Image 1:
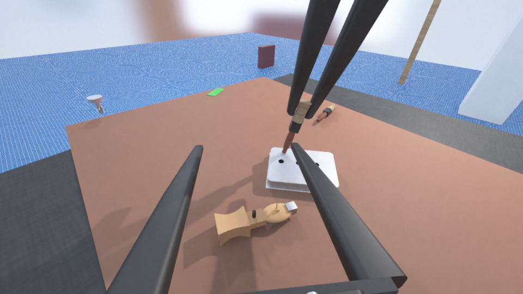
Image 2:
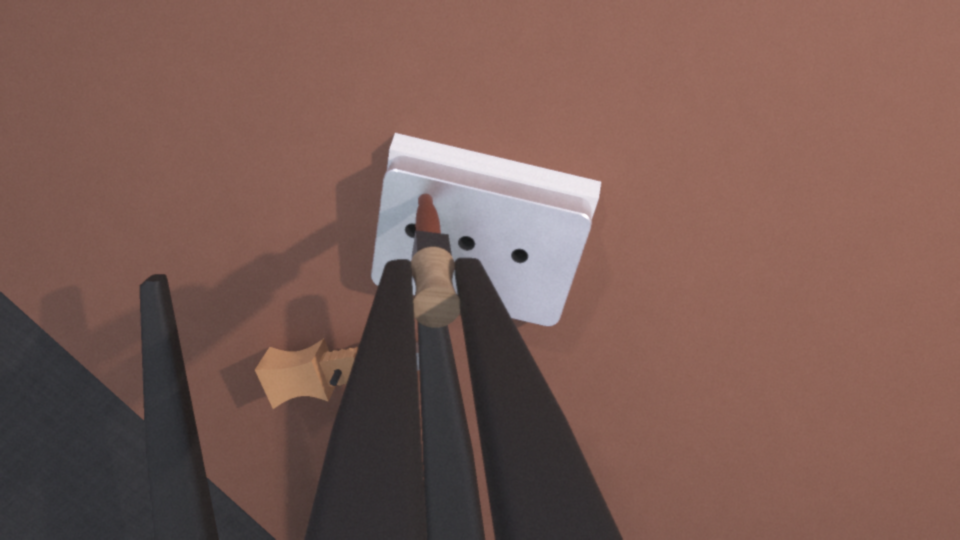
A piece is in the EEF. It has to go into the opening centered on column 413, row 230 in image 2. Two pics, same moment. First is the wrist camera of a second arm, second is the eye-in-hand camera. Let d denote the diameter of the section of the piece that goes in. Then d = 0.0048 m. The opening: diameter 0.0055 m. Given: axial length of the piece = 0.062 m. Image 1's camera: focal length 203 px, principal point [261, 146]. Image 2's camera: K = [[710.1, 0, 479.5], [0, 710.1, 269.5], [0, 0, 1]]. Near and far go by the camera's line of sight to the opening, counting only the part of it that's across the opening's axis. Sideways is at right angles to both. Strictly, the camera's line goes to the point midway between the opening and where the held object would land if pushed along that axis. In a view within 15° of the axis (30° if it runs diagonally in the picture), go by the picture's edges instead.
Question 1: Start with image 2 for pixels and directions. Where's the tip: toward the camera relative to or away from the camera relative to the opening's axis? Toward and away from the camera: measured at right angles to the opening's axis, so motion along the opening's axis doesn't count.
Toward
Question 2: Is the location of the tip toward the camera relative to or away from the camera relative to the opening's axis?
Toward
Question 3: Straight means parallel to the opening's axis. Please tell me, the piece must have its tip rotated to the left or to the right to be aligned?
To the right.
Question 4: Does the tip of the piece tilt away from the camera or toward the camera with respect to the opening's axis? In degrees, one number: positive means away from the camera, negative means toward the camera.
9
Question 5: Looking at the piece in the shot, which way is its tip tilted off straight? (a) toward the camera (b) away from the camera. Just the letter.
b
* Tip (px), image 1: [283, 152]
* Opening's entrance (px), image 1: [281, 161]
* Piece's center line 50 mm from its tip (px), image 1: [300, 113]
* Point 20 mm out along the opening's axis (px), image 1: [282, 147]
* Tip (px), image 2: [425, 199]
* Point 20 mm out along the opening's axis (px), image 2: [400, 264]
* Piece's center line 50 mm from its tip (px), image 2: [433, 281]
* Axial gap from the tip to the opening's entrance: 1 mm
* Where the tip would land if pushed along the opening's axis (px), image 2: [425, 198]
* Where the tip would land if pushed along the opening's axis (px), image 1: [283, 152]
